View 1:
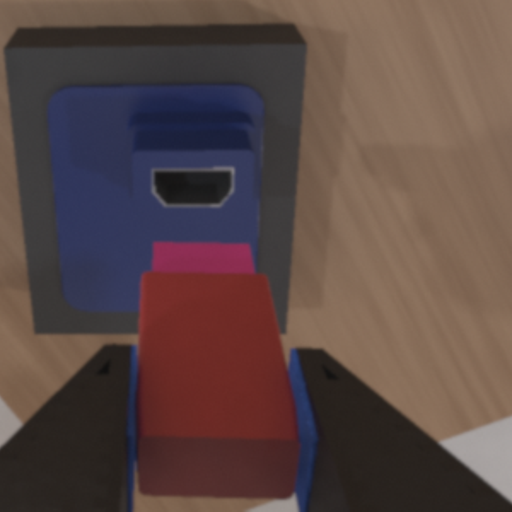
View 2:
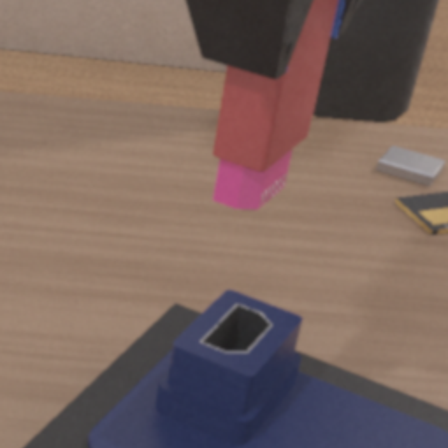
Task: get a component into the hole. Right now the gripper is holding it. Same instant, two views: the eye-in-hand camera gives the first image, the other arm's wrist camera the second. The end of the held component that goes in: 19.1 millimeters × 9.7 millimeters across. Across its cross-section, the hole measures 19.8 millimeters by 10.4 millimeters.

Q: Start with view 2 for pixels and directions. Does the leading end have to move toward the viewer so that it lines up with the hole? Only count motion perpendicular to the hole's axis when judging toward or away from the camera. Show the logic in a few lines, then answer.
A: View 2: leading end at (251, 192), hole at (239, 330)
View 1: leading end at (200, 262), hole at (192, 187)
Let g be the gap along the axis, d the offset away from view 2's camera, and s the offset to the right in view 2
s ≈ -3.4 mm
In view 2 it looks 30.8 mm out along the axis: 0.83 g + 0.56 d = 30.8
In view 1 it looks 0.3 mm across the axis (right is positive): 0.97 d + 0.26 s = 0.3
Solving: g = 36.3 mm, d = 1.2 mm
So: yes
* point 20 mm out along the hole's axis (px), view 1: (196, 231)
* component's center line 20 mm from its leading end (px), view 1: (205, 331)
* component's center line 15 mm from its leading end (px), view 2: (263, 129)
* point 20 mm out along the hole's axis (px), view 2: (253, 260)
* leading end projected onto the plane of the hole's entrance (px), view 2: (225, 325)
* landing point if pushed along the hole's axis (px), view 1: (192, 175)

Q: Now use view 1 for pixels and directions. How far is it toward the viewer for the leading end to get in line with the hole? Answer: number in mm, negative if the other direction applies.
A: -3.6

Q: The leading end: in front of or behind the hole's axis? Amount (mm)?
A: 3.6 mm in front
